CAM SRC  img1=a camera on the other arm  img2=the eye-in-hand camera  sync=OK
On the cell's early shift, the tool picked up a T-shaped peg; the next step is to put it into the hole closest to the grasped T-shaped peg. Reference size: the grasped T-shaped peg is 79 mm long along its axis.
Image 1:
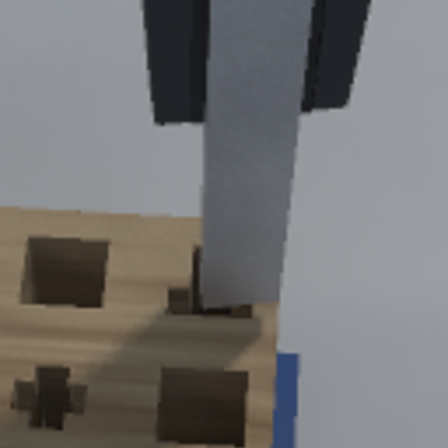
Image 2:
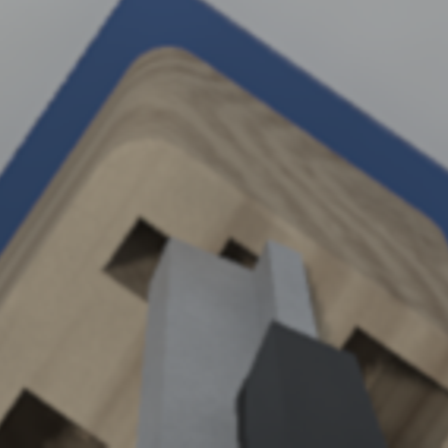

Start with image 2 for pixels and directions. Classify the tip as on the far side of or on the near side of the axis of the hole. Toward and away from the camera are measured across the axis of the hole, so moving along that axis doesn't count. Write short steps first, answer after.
Image 2: tip at (217, 283), hole at (176, 283)
Image 1: tip at (235, 274), hole at (211, 280)
Let g be the gap along the axis, d the offset away from image 2's camera, and s the offset to the right in image 2
s ≈ 5.0 mm
In image 2 it looks -0.5 mm out along the axis: 0.33 g + 0.94 d - 0.03 s = -0.5
In image 1 it looks 1.2 mm out along the axis: 0.6 g - 0.39 d - 0.7 s = 1.2
Solving: g = 6.2 mm, d = -2.5 mm
Final answer: Near side

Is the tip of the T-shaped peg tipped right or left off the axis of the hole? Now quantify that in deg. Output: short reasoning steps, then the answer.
Tip at (217, 283)
30 mm back along its center line: (221, 392)
If it were straight, that would be at (215, 388)
The difference has a component of 7.1 px right
At about 9.97 px/mm, that's 7.1 / 9.97 = 0.7 mm
Its back end leans asin(0.7 / 30) = 1° that way, so its tip points left
Final answer: 1 degree left

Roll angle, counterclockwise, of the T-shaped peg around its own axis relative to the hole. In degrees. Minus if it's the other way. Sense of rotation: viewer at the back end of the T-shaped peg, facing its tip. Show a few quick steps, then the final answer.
Across its tip, its midline runs from (164, 260) to (270, 306)
Matched to the hole, that would run from (170, 251) to (265, 316)
So it's rolled about 11° counterclockwise
Final answer: 11
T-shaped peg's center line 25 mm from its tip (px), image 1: (240, 191)
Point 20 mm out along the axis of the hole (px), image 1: (214, 215)
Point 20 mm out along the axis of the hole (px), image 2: (170, 346)
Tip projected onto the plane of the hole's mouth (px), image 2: (218, 265)
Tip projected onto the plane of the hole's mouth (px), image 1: (234, 294)
